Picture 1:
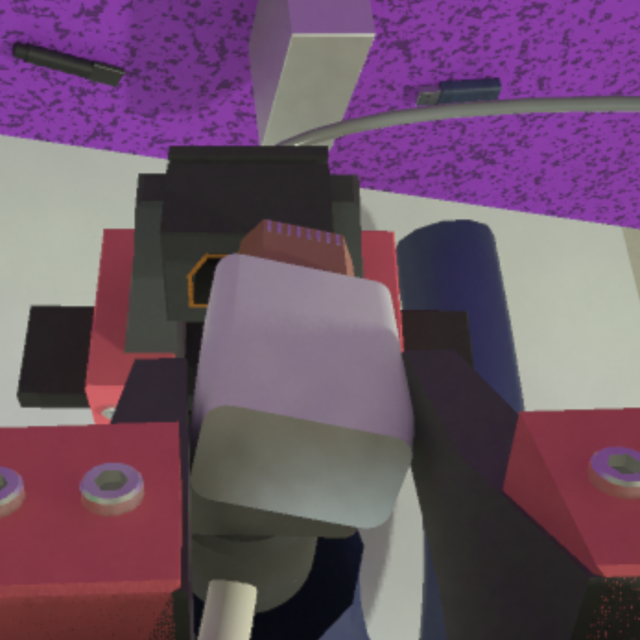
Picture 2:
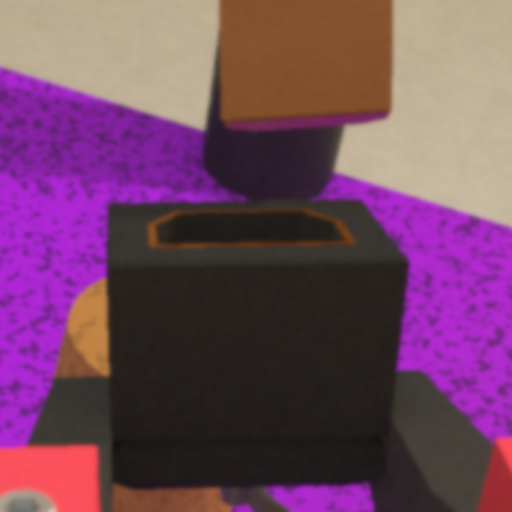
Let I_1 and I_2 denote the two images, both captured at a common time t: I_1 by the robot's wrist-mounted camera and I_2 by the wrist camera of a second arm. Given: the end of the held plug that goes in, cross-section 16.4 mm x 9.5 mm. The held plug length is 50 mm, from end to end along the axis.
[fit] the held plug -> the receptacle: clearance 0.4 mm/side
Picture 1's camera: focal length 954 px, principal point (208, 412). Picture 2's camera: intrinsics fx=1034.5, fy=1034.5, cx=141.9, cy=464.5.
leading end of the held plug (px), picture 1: (295, 256)
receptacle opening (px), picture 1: (245, 281)
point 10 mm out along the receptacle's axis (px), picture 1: (244, 327)
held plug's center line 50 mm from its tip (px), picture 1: (299, 468)
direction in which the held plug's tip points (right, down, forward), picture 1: [0.07, -0.57, 0.82]
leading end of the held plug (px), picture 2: (306, 122)
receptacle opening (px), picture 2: (246, 227)
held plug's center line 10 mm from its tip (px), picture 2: (306, 17)
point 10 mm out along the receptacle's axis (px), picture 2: (250, 117)
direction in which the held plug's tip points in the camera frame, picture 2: [0.04, 0.98, 0.21]
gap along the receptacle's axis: 7.1 mm
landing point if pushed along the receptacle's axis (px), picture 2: (302, 192)
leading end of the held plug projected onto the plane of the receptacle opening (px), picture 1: (294, 223)

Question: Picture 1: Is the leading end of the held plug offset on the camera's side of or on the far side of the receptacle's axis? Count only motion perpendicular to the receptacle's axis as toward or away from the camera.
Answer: camera's side

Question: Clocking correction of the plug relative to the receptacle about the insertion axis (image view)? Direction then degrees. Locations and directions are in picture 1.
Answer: CCW 11 deg

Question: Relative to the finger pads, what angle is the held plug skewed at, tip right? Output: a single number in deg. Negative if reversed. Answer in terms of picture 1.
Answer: 6

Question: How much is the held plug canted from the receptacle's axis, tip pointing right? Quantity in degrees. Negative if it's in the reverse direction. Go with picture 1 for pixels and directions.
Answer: 1

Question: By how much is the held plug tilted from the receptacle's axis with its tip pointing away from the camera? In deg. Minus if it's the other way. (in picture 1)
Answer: 17

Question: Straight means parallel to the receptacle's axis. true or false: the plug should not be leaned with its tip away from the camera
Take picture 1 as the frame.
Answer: true

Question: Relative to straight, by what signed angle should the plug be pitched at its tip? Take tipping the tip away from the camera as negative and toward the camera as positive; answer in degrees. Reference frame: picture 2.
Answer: -17°

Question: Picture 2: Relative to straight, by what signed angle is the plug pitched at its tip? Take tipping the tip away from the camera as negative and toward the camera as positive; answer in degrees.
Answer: +17°
